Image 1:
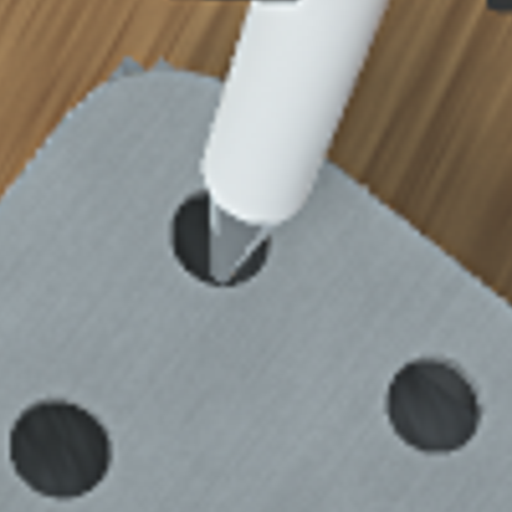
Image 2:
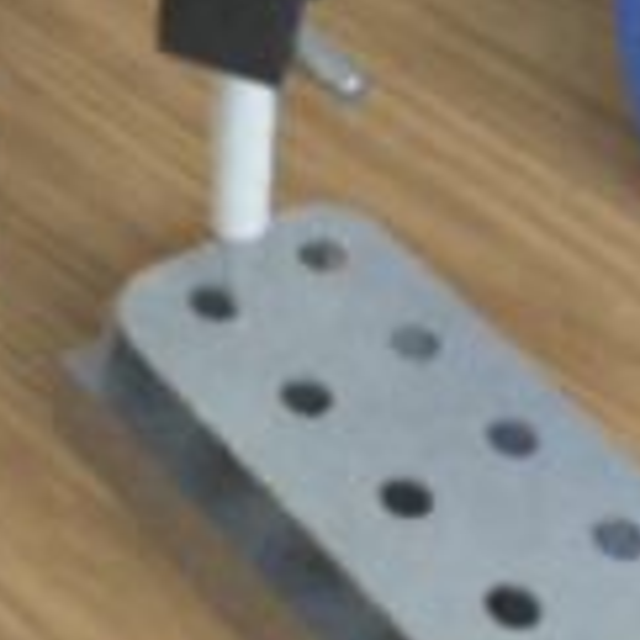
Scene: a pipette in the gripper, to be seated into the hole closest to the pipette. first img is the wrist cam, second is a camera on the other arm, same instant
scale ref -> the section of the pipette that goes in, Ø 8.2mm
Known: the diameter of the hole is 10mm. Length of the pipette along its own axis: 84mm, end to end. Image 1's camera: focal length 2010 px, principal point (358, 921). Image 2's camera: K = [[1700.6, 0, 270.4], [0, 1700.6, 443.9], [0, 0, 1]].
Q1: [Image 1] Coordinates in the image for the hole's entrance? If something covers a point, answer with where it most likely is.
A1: (220, 236)
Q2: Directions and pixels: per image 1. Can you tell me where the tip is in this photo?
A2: (220, 275)
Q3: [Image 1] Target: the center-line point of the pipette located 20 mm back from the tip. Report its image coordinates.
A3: (258, 168)
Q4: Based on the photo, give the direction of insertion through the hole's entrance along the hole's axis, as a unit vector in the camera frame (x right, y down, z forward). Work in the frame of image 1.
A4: [-0.18, 0.01, 0.98]
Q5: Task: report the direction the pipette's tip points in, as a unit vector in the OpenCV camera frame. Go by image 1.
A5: [-0.24, 0.17, 0.96]
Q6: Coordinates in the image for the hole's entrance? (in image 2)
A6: (214, 302)
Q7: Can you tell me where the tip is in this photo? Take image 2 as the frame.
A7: (234, 307)
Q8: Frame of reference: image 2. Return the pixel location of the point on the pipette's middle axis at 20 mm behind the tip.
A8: (238, 218)
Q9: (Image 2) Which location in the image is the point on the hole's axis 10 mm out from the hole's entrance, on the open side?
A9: (223, 262)
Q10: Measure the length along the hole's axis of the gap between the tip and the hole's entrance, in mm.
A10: 0.3
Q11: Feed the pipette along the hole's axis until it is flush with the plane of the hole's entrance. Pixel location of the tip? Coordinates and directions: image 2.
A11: (234, 309)
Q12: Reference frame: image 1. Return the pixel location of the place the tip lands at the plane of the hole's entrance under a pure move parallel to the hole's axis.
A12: (219, 276)
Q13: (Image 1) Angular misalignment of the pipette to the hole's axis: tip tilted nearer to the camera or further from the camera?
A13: nearer
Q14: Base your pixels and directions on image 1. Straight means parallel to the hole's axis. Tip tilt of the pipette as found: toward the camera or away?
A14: As found, the tip is tilted 10° toward the camera.
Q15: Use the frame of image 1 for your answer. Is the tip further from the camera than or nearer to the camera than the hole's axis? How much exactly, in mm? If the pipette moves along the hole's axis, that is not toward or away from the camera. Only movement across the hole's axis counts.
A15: 3.8 mm nearer
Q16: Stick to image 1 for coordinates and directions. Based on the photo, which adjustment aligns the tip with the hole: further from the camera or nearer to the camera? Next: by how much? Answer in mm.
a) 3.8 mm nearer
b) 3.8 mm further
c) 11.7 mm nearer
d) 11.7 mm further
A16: b
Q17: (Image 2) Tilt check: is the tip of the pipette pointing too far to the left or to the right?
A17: right
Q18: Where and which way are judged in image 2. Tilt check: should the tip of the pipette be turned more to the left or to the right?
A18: left
